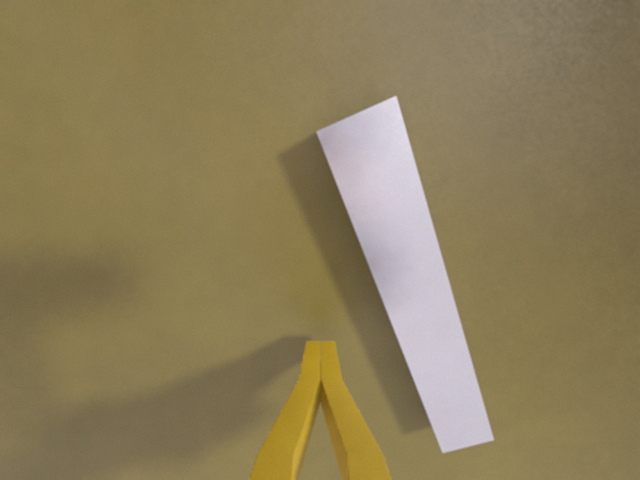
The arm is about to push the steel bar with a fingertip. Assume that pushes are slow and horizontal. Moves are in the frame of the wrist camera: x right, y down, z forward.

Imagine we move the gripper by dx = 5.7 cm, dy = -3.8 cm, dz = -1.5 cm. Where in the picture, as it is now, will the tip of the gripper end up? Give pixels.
[439, 284]

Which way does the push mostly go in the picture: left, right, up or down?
right

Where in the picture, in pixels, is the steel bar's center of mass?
[418, 308]

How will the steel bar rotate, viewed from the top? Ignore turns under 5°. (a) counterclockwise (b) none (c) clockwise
c
